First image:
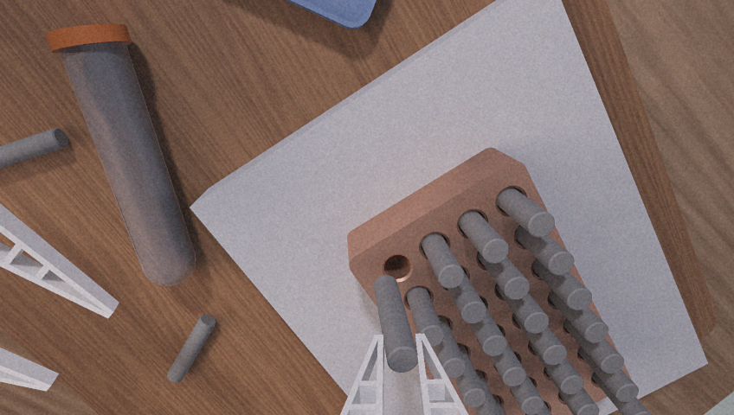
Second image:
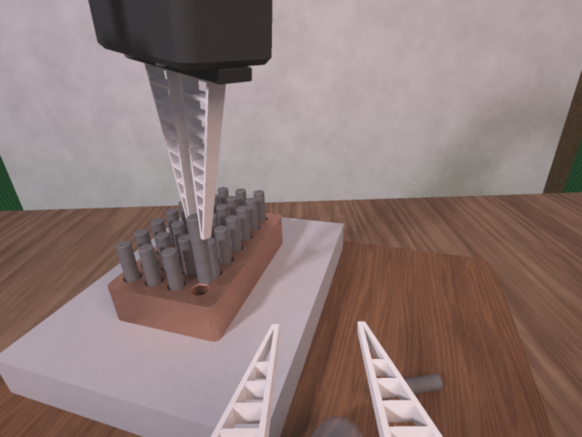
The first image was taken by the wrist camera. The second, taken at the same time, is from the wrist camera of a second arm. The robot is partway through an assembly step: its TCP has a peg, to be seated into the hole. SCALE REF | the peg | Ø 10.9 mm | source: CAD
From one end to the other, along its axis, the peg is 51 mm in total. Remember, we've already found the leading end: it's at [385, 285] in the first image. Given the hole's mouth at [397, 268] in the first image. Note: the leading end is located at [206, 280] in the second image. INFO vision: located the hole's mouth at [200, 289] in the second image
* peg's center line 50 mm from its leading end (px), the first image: [402, 358]
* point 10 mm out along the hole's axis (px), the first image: [400, 278]
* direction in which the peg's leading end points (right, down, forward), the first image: [-0.07, -0.33, 0.94]
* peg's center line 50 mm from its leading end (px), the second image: [195, 218]
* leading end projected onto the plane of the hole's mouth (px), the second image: [208, 291]
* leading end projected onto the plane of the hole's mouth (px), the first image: [383, 274]
